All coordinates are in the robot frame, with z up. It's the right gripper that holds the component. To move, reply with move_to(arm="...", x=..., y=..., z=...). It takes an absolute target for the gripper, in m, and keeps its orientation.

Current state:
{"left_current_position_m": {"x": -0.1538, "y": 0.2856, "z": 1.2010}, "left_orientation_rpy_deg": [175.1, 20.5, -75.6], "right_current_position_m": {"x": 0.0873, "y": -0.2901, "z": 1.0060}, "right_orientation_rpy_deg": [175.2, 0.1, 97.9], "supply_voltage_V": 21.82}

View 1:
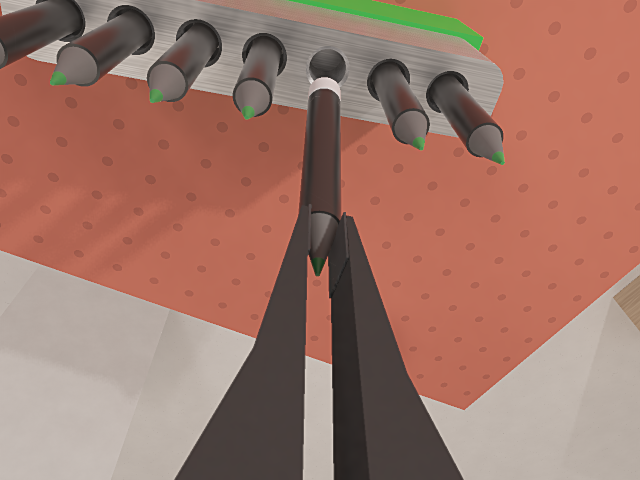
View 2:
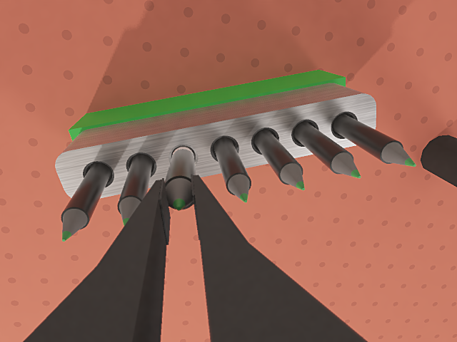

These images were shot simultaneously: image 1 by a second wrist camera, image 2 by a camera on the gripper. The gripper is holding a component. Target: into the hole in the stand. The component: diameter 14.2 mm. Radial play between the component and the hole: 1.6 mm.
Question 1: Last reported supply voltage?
21.82 V
